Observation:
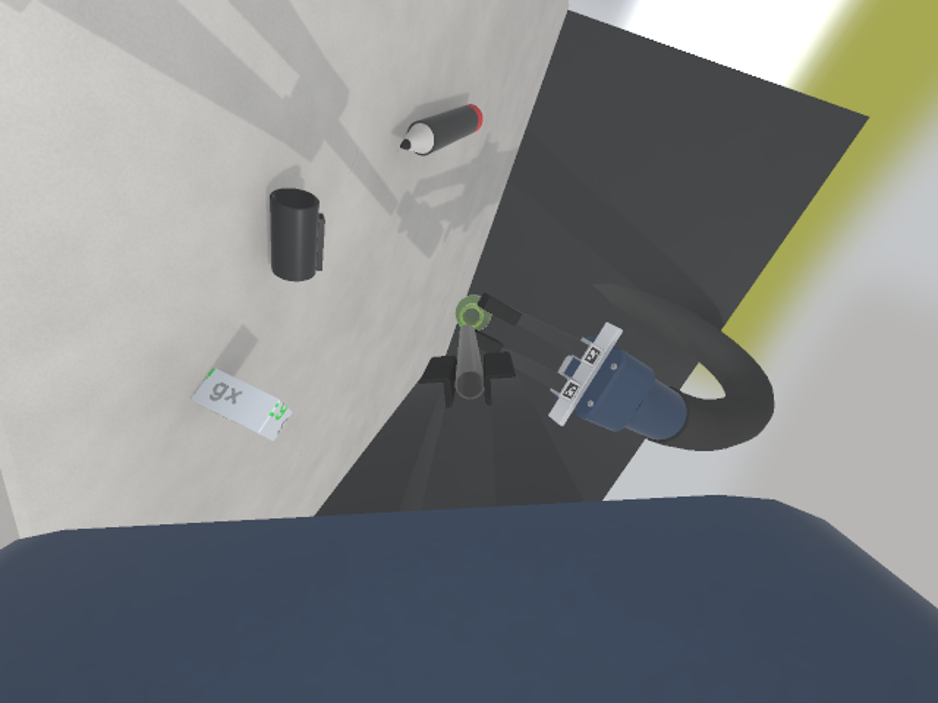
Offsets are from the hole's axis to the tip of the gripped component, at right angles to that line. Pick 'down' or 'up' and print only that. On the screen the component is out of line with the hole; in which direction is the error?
down
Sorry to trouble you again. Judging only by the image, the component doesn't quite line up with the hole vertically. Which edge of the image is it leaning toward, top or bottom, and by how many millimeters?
Bottom, 8 mm
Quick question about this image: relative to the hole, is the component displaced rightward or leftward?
It's displaced leftward.
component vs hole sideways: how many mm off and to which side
2 mm, left
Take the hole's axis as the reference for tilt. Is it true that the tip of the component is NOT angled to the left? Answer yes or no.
no
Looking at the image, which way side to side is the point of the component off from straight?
Left
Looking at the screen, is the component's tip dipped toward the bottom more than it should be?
No
